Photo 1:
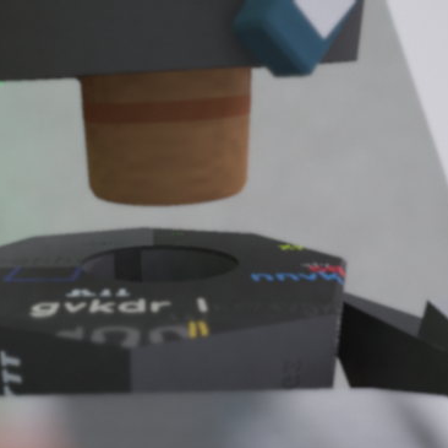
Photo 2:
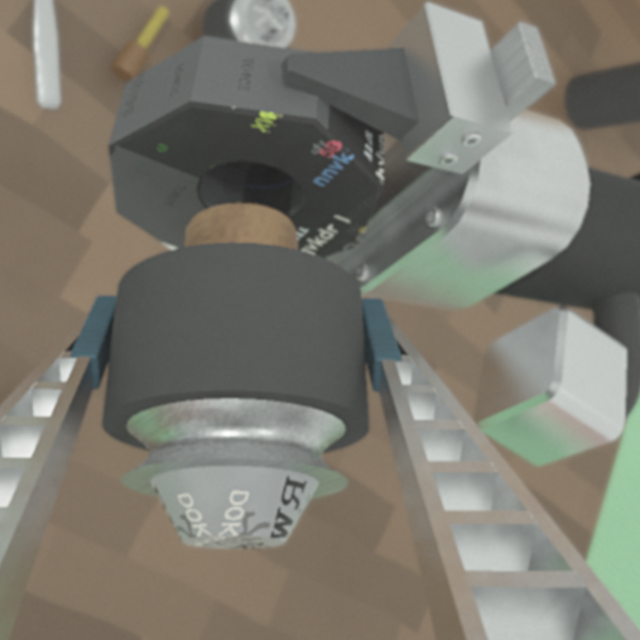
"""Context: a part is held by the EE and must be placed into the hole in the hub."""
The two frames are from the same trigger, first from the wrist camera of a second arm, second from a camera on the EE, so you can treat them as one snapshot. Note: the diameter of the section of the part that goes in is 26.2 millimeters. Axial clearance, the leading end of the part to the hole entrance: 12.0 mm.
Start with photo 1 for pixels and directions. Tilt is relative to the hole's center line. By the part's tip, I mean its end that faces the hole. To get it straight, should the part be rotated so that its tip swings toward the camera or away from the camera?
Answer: Toward the camera
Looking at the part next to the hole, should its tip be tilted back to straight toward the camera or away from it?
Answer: Its tip should be tilted back toward the camera.
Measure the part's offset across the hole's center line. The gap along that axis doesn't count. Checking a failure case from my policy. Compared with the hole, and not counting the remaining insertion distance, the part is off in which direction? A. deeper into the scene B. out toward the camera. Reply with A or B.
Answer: A
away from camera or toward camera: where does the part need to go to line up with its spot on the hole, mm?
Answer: toward camera, 2 mm
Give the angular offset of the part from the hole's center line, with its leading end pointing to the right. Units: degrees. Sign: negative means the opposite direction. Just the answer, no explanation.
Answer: 1
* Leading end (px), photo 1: (167, 188)
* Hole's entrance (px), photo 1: (158, 260)
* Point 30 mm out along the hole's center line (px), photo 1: (157, 71)
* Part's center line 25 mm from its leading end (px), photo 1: (163, 19)
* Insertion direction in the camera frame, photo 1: [0.02, 0.96, 0.28]
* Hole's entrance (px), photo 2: (250, 195)
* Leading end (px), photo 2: (241, 231)
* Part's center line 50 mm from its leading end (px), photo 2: (236, 446)
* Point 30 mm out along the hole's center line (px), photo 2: (236, 302)
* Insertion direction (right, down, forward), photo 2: [0.10, -0.82, 0.57]
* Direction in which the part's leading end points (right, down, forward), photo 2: [0.01, -0.86, 0.51]
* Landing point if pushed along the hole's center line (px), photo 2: (247, 190)
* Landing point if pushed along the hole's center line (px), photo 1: (167, 258)
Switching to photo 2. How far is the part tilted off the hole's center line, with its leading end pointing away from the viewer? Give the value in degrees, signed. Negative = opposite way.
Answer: -4
